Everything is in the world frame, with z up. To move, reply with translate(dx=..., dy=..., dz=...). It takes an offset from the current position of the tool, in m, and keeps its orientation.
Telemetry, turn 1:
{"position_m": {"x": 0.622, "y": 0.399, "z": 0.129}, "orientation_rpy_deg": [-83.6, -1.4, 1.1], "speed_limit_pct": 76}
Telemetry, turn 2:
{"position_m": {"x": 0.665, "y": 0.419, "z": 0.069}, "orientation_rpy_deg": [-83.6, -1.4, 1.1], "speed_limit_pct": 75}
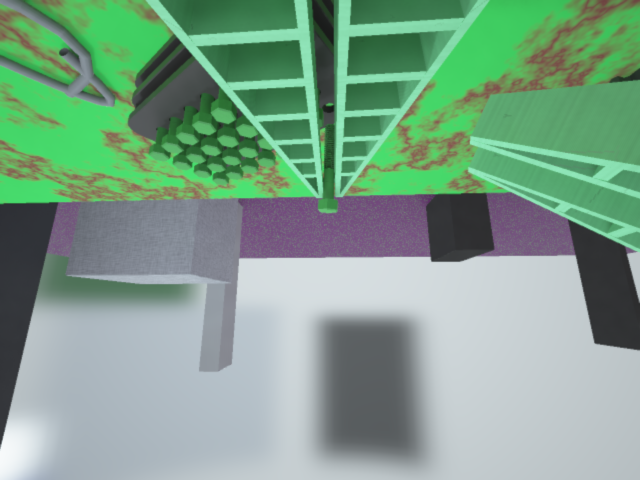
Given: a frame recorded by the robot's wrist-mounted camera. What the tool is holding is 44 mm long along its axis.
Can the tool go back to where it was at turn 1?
translate(dx=-0.043, dy=-0.020, dz=0.060)

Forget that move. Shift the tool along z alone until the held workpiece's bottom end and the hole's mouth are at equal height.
translate(dx=0.000, dy=0.000, dz=-0.009)

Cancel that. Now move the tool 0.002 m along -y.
translate(dx=0.000, dy=-0.002, dz=0.000)

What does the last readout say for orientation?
[-83.6, -1.4, 1.1]
